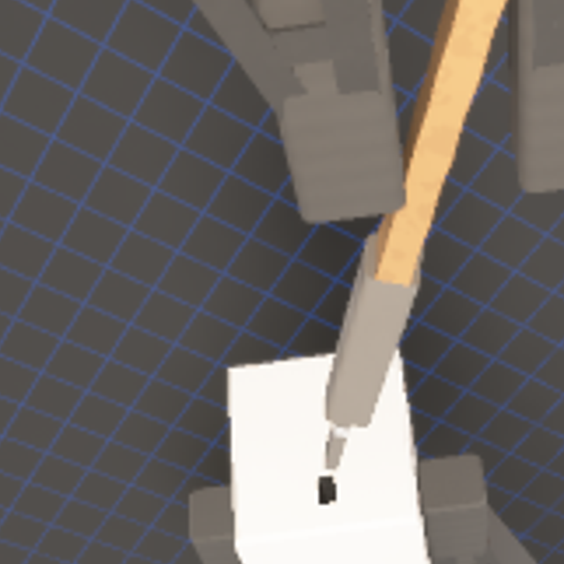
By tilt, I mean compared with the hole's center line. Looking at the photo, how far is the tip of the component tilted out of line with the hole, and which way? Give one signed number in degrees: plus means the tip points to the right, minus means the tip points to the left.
-17°

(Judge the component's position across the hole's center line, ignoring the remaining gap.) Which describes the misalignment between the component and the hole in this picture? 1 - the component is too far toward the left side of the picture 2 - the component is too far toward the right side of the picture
2

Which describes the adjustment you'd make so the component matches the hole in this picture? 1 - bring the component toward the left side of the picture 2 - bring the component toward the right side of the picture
1

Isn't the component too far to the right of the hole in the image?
Yes

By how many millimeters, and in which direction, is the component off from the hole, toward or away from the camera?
2 mm toward the camera

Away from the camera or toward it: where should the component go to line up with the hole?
Away from it

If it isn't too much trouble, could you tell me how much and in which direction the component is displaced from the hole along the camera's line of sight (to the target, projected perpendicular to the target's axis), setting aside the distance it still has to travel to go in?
2 mm toward the camera
